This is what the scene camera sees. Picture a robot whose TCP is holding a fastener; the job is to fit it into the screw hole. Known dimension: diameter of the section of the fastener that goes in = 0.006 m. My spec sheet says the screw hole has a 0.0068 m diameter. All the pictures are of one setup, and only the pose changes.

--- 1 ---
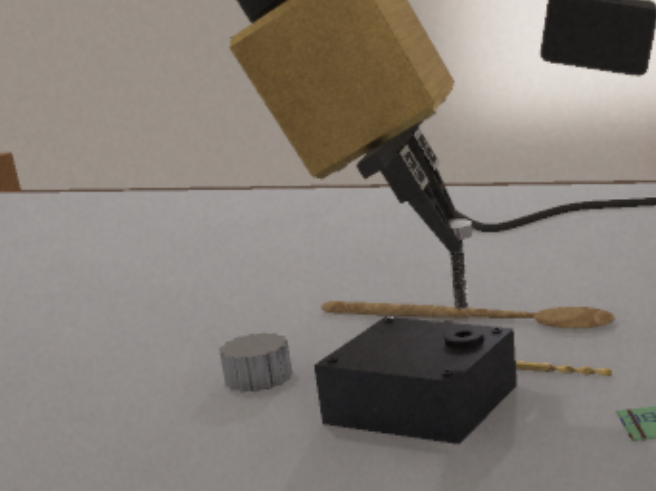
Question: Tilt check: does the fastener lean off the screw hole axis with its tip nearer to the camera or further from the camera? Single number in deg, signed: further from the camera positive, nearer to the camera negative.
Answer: 0
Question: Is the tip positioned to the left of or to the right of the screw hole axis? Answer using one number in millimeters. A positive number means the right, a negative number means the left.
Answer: 0

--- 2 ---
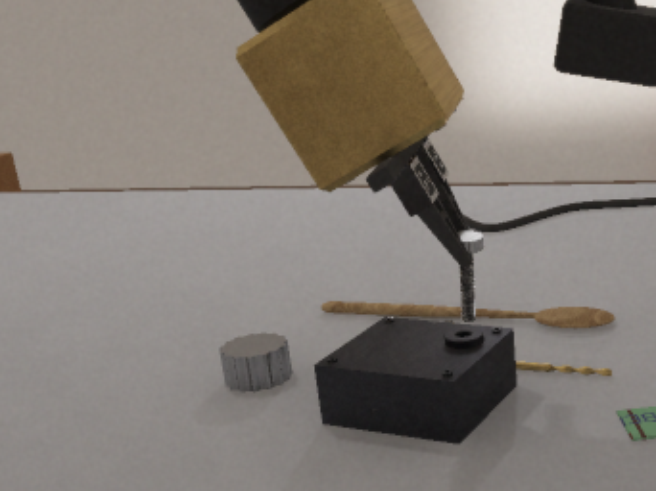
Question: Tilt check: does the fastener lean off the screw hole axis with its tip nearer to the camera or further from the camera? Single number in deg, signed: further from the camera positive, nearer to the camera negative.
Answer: 2
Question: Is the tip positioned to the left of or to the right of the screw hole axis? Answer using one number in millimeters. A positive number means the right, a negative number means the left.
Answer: 3

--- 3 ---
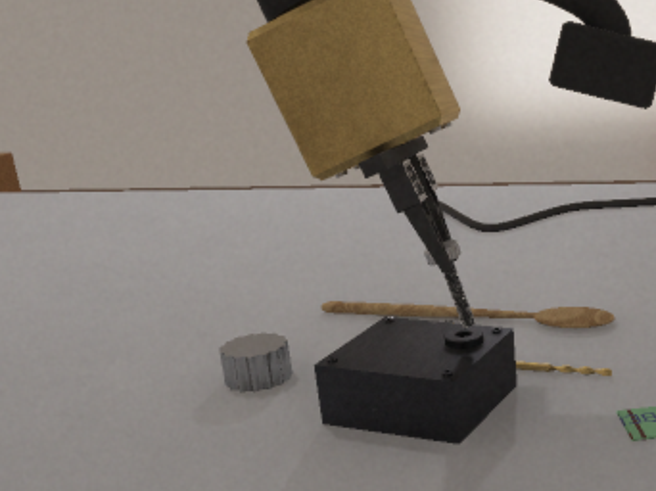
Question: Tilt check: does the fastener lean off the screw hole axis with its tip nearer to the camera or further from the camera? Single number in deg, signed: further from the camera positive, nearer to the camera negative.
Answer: -2
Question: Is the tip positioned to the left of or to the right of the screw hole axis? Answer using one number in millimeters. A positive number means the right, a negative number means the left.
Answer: 3

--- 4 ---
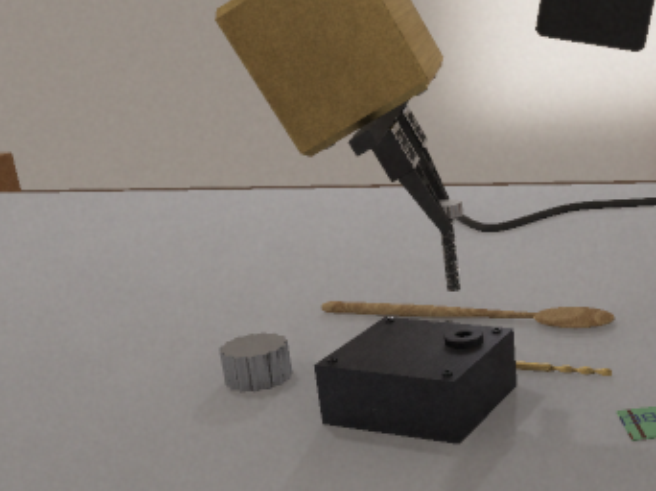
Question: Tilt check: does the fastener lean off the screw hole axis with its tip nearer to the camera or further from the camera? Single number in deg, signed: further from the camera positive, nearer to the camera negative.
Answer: -3
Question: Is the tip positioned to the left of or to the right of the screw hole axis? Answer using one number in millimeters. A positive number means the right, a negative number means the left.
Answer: -2

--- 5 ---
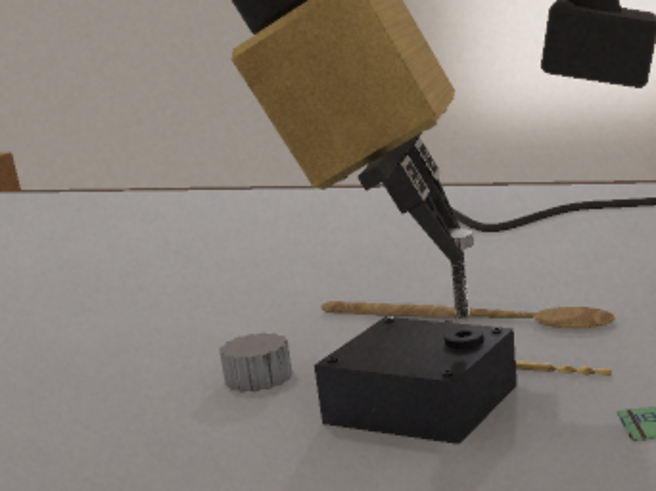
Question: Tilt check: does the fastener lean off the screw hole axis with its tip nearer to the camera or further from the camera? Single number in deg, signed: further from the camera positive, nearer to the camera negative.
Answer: 0
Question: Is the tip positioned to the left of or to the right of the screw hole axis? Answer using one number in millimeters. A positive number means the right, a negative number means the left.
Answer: 0

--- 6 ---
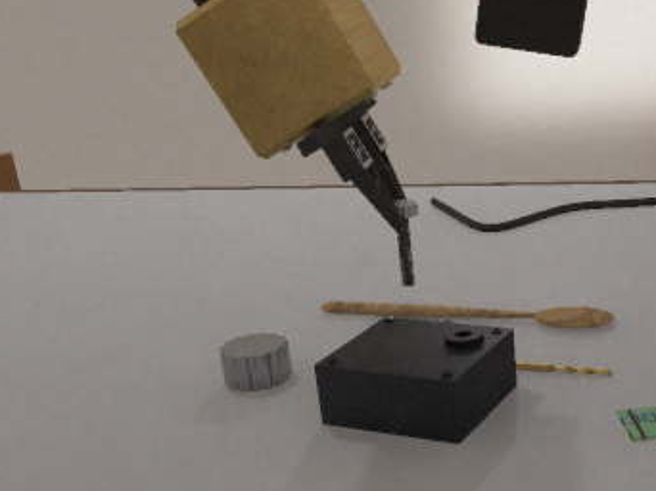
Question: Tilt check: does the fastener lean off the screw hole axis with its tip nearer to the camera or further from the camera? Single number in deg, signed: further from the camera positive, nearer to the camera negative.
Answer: 0
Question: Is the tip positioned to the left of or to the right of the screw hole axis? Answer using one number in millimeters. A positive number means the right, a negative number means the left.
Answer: -21

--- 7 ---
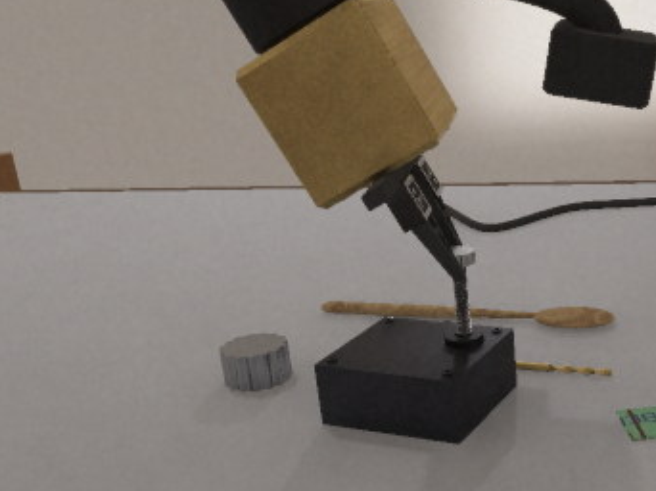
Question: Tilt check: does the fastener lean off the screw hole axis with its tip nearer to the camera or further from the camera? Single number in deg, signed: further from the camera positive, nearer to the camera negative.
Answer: 0
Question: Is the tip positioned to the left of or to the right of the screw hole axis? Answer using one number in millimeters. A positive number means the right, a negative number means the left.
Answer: 0

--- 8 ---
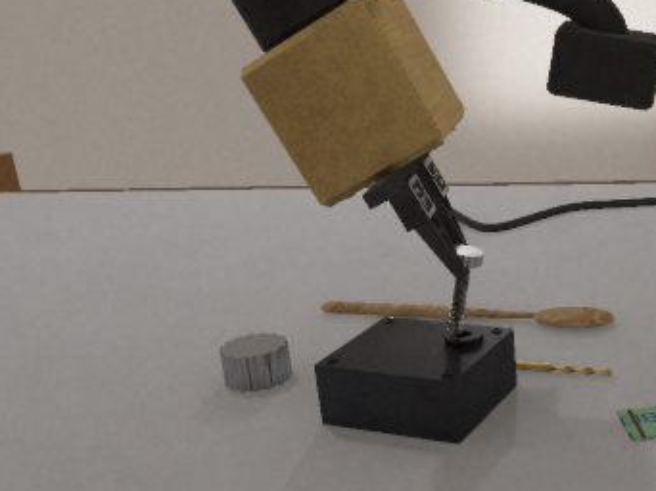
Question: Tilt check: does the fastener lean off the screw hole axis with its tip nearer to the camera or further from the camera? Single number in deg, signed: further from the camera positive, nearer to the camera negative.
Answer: 2
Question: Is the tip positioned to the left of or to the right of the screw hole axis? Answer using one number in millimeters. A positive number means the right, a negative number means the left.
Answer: -4
